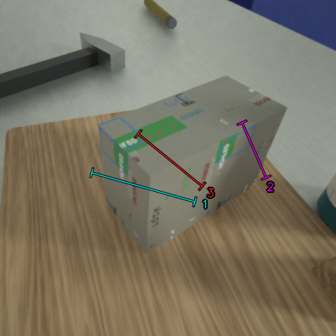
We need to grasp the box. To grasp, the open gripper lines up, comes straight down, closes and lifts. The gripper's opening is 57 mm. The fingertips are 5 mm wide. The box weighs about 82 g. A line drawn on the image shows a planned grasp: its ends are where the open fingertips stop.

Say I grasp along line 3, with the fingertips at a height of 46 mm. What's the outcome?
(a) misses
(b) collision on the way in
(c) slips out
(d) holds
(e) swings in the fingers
d
